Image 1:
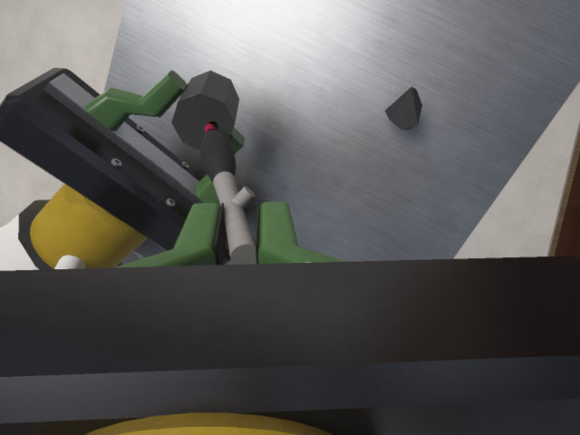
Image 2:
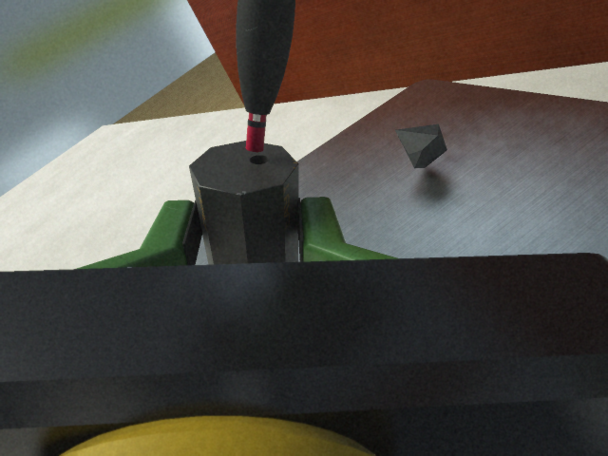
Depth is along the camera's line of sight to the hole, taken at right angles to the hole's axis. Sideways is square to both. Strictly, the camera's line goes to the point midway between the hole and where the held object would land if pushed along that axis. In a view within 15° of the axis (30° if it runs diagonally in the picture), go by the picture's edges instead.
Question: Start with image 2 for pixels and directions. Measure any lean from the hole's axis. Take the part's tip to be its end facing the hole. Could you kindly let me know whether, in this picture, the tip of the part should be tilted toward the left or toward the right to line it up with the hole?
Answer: The tip should be tilted toward the right.
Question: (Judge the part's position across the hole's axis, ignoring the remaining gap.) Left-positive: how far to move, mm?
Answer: -1.1 mm
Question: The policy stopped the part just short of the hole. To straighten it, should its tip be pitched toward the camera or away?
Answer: Its tip should be pitched away from the camera.
